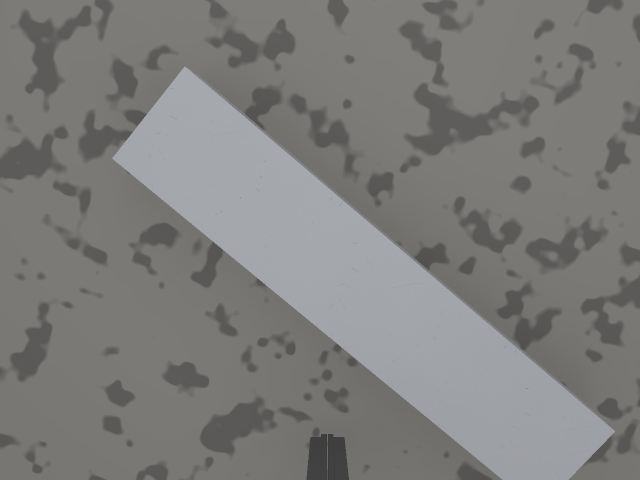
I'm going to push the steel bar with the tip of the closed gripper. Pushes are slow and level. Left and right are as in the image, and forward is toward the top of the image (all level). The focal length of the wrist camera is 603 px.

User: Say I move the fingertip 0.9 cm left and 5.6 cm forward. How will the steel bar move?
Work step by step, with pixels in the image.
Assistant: The push goes from [327, 456] to [293, 243].
In the image, it goes mostly up.
The center of mass is at [368, 291].
The push's line passes left of the center of mass.
Pushing up, left of the center of mass, turns it clockwise.
Answer: It slides, and turns clockwise by about 15° (seen from above).
